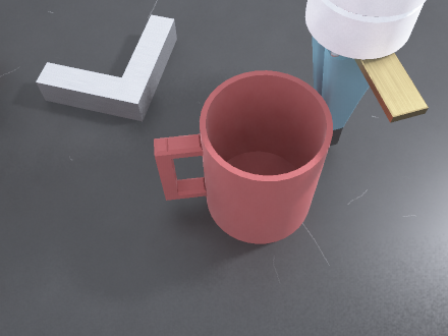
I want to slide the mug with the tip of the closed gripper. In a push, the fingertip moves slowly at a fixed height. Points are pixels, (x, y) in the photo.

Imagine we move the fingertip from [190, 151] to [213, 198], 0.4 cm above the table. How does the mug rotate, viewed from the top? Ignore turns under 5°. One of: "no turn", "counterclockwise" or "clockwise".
counterclockwise
